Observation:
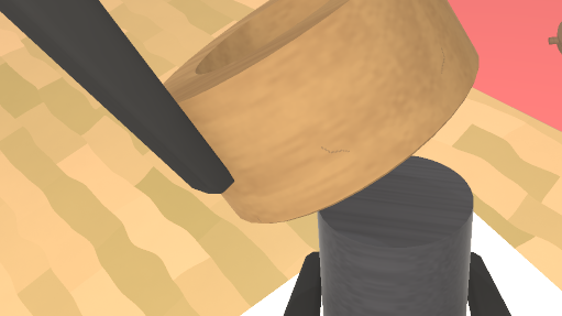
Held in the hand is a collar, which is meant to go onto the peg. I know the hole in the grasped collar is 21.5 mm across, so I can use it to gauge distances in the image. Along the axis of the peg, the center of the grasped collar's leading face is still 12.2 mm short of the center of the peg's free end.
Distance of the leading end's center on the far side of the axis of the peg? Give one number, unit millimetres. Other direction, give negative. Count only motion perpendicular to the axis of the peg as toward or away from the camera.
-3.1
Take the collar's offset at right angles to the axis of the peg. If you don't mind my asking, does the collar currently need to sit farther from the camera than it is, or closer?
farther
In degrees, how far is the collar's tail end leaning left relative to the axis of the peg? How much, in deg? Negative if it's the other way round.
30
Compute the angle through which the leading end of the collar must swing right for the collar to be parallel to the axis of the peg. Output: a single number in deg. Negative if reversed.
-30
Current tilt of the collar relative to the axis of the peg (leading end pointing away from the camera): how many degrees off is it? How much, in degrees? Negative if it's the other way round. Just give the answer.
-4
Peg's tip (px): [394, 195]
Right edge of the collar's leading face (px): [478, 54]
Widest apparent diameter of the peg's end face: 157 px
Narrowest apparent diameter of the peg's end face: 93 px
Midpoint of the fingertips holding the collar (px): [329, 80]
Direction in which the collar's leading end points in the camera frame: [0.52, 0.80, 0.29]
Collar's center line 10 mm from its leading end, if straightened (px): [350, 41]
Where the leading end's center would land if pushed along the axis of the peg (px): [355, 211]
